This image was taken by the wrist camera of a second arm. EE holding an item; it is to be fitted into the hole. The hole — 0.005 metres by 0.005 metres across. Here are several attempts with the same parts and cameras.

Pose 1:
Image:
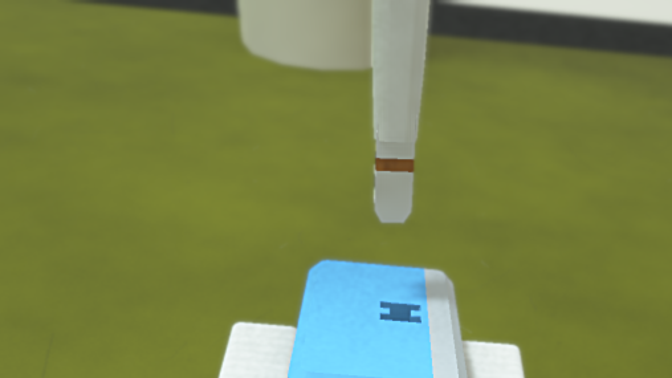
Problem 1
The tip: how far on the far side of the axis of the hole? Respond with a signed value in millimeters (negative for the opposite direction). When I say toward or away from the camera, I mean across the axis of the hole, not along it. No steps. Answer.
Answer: +4.0

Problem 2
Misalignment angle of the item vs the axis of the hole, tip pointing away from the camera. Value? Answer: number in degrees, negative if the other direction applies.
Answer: -3

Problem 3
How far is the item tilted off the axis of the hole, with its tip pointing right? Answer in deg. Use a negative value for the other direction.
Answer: +3

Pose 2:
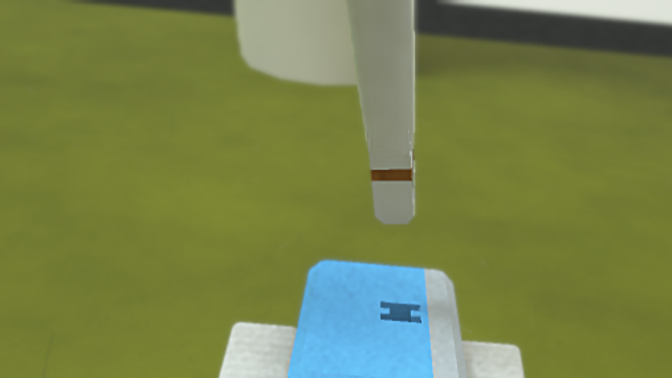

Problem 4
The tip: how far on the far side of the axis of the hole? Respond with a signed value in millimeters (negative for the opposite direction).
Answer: -0.1

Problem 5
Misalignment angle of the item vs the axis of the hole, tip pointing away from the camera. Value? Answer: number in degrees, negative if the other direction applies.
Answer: +17

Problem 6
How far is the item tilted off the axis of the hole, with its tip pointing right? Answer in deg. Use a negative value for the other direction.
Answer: +8

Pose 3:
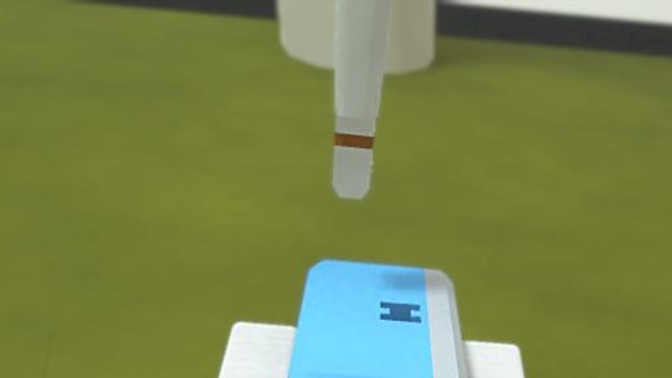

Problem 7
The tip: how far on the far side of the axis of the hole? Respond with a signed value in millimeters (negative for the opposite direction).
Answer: +5.8

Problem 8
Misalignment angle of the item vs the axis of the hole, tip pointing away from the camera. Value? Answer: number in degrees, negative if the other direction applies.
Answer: 0

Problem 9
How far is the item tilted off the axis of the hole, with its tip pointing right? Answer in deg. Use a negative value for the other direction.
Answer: 0

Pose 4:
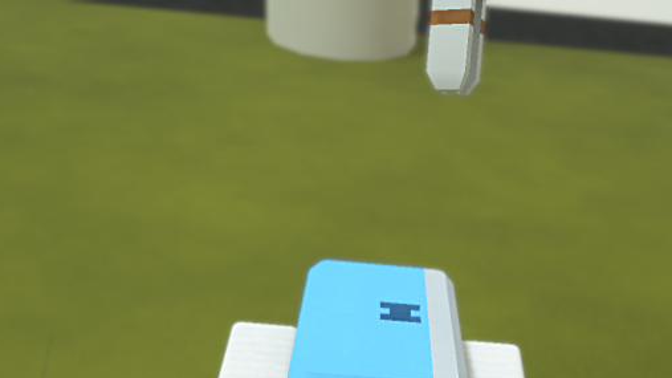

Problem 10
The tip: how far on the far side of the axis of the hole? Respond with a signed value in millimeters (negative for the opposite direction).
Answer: -0.1

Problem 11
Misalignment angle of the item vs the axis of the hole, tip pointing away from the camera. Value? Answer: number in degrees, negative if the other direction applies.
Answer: -24

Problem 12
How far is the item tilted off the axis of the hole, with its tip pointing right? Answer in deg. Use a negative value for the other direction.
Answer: +2

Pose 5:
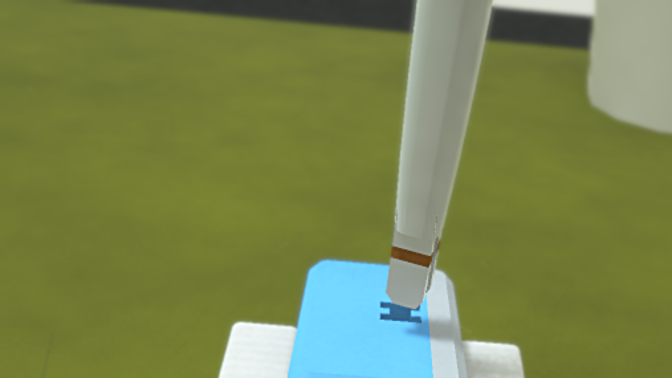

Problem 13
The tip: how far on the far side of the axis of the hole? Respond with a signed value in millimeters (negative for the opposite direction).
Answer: -4.4

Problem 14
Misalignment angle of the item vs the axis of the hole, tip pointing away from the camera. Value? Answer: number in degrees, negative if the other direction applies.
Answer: +8

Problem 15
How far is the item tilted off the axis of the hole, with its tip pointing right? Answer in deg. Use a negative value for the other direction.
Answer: -2

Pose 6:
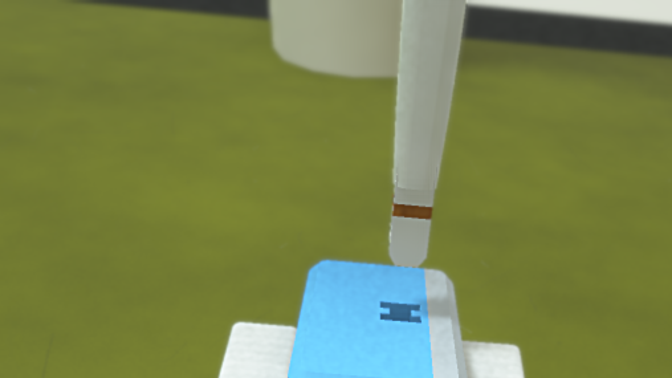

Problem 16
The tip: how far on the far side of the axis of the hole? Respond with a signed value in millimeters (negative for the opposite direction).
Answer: 0.0

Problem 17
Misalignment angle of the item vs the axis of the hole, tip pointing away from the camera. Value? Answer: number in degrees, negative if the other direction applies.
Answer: 0

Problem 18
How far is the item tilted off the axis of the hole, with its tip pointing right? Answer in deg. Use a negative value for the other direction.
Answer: 0

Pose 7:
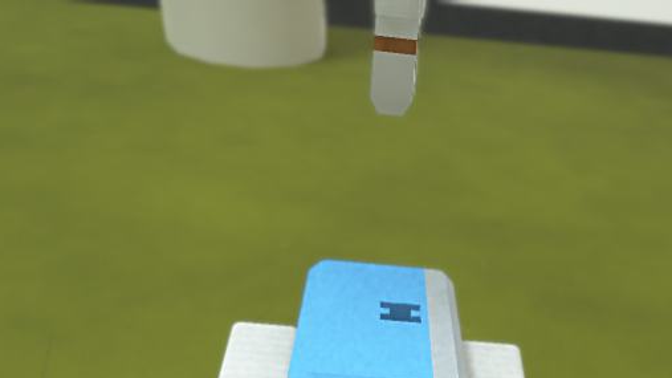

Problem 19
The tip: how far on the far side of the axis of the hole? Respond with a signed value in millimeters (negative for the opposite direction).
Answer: -0.2

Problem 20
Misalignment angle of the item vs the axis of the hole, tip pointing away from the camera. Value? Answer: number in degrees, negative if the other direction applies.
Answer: -2

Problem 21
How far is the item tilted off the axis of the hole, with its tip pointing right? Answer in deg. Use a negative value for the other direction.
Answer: +1

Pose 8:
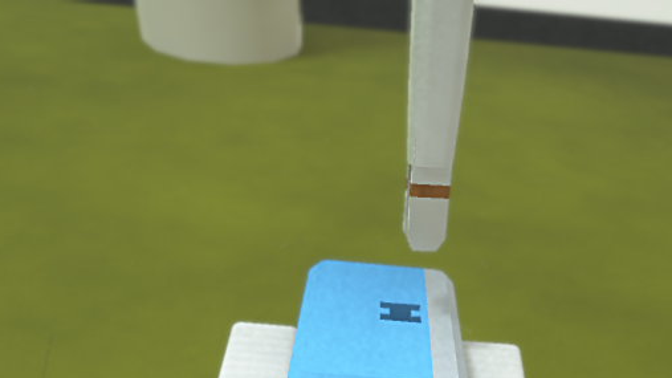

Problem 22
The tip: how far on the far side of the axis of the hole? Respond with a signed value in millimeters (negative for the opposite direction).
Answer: +0.2

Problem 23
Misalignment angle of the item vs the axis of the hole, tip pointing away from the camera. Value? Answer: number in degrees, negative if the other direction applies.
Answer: -8

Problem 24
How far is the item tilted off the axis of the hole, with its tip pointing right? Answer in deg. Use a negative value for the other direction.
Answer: +2
